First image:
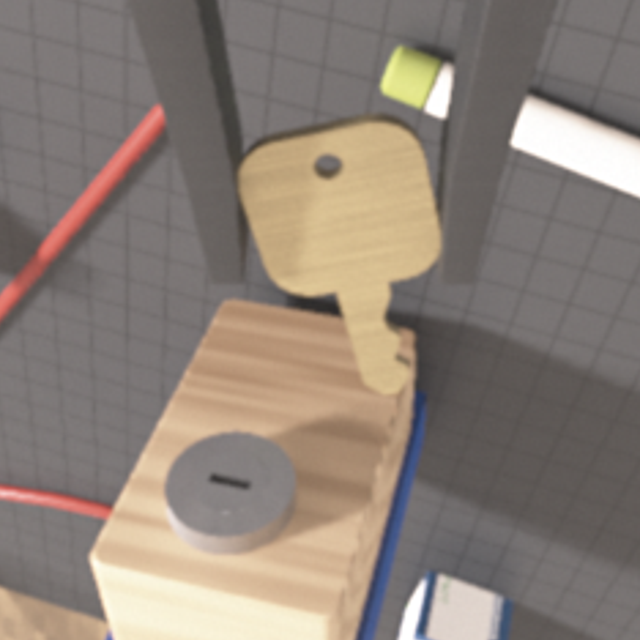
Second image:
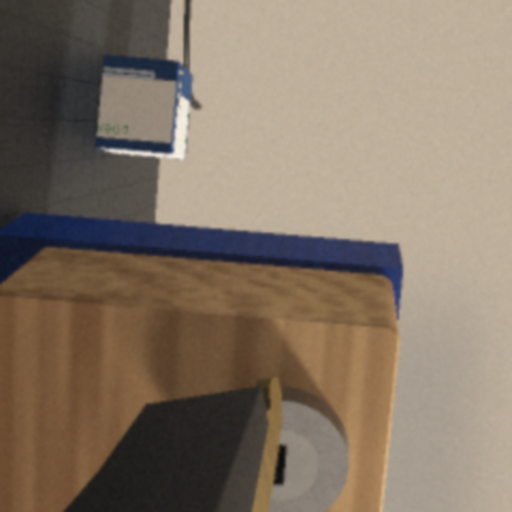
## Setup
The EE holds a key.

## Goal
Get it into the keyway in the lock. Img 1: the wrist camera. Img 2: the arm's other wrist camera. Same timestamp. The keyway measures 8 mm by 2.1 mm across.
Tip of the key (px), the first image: (391, 389)
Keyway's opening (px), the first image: (230, 481)
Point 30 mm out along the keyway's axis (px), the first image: (216, 368)
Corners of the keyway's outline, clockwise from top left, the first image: (211, 472), (252, 481), (248, 490), (208, 481)
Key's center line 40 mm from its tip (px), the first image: (332, 176)
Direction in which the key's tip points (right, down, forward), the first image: [0.23, 0.79, 0.57]
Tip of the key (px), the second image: (272, 384)
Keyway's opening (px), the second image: (279, 464)
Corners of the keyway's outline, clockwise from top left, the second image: (275, 443), (287, 444), (283, 485), (272, 484)
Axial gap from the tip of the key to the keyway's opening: 32.2 mm
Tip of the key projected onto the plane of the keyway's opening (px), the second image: (288, 306)
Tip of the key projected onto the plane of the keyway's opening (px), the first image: (385, 511)

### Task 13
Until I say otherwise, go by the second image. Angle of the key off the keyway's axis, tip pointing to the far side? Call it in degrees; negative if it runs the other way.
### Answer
-14.0

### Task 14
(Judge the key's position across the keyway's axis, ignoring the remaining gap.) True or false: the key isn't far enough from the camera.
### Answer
True

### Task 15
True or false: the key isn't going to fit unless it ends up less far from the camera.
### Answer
False

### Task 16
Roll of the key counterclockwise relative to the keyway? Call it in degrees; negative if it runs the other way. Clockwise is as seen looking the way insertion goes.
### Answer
14.4

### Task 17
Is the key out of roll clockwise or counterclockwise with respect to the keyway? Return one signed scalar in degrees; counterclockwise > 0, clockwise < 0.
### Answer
14.4

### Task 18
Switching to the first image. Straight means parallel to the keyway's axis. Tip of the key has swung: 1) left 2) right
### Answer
2

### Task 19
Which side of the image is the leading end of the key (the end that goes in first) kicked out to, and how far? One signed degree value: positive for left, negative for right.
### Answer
-13.0°
